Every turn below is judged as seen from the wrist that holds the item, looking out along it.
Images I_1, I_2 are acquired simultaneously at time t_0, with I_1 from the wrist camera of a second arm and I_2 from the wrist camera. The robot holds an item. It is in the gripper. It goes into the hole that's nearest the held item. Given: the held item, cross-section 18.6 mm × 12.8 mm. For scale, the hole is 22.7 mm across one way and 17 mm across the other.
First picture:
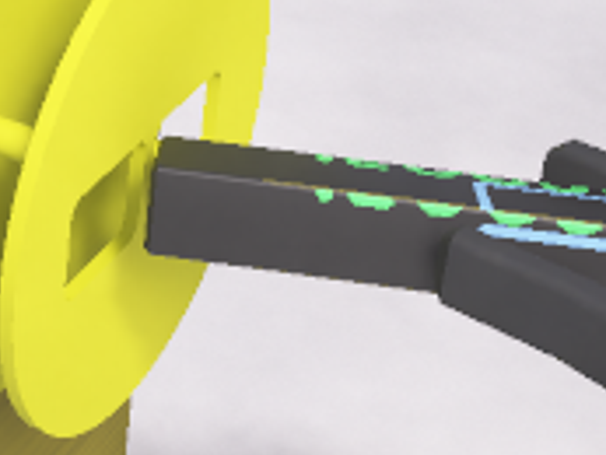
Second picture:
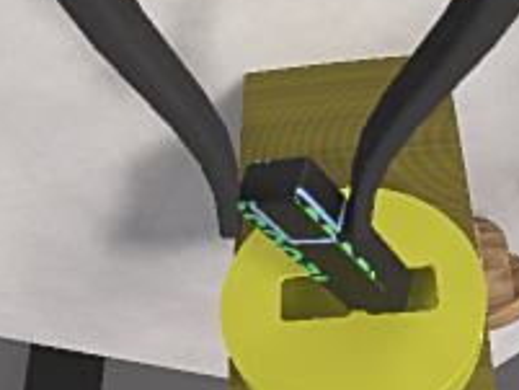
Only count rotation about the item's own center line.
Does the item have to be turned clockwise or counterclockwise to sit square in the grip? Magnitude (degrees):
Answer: Counterclockwise, 16 degrees
